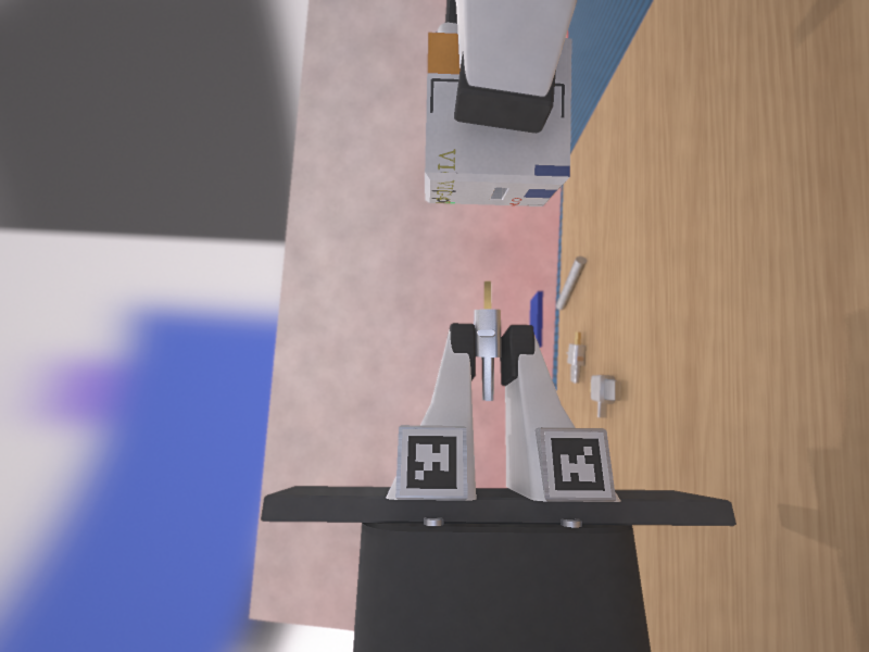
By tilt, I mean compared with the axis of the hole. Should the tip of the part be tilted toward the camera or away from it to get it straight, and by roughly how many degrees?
Toward the camera, 2°
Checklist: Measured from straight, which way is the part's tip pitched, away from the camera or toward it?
The tip is pitched 2° away from the camera.
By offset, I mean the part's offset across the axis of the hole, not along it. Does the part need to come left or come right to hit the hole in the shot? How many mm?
Right, 3 mm
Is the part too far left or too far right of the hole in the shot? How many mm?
Left, 3 mm
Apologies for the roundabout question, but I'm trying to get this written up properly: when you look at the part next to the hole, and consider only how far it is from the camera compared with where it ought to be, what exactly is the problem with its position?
It's too far from the camera
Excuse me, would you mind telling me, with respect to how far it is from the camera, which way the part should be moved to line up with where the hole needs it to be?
Nearer the camera
